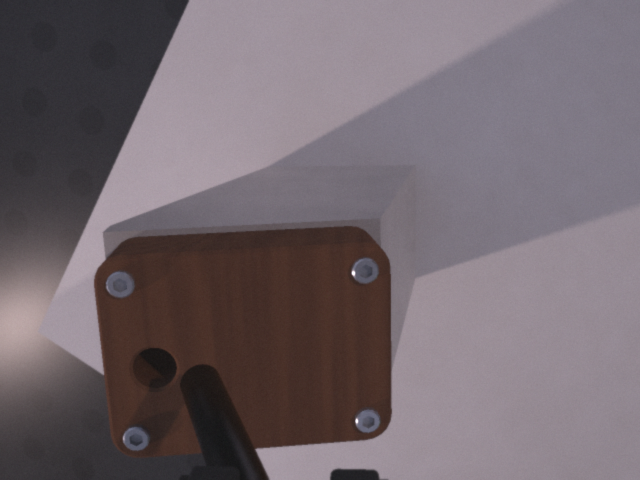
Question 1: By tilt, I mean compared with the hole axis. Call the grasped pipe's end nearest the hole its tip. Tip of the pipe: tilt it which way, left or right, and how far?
14.3° to the right
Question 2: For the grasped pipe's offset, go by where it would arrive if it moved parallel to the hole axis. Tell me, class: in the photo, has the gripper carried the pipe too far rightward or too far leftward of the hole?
It has carried it too far rightward.
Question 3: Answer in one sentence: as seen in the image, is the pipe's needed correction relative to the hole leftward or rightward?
Its needed correction is leftward.
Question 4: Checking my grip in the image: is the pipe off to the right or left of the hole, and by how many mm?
Right, 9 mm
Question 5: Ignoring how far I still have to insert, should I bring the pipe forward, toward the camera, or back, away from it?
I should bring it back.
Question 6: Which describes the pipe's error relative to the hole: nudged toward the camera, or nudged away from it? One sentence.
It's nudged toward the camera.
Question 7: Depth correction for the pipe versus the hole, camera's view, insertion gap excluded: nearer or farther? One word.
farther
